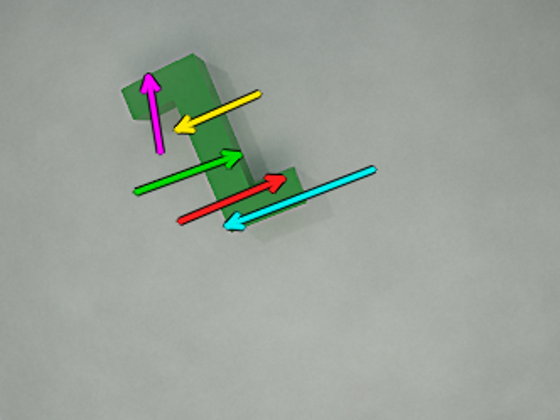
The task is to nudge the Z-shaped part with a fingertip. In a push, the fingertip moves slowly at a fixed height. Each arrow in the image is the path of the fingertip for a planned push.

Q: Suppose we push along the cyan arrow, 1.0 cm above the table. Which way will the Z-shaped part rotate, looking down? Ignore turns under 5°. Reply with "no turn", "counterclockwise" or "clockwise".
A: clockwise
